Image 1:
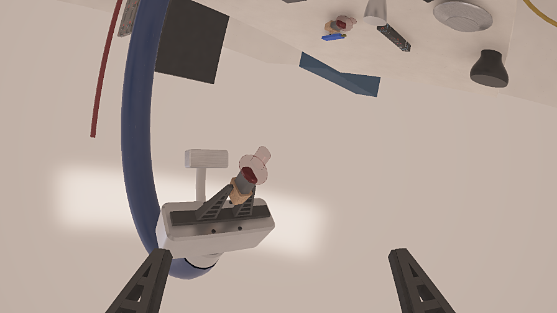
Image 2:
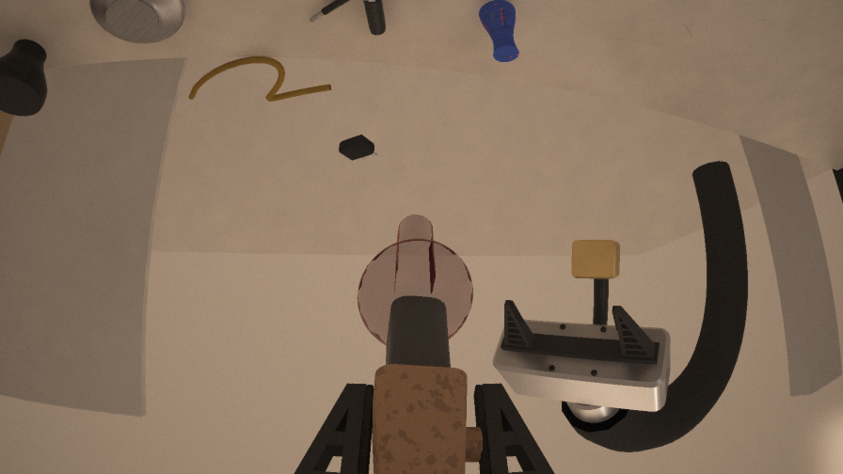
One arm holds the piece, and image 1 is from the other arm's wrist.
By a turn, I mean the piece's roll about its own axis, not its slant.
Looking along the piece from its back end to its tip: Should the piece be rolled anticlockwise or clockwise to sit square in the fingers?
Anticlockwise

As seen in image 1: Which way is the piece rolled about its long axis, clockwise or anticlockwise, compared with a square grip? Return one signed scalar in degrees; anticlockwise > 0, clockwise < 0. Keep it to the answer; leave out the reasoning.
8

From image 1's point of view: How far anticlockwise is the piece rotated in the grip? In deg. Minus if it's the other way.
8
